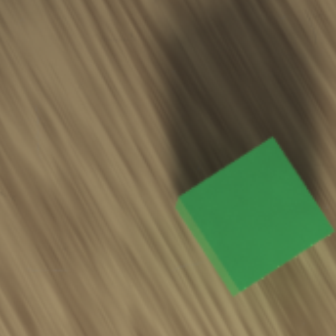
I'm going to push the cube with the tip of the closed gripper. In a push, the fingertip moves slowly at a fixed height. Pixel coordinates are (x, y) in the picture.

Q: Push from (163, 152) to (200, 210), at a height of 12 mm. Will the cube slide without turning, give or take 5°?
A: No

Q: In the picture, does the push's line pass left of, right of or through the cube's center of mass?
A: Left of it

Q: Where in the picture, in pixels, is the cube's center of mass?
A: (252, 218)

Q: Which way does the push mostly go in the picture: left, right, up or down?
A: down
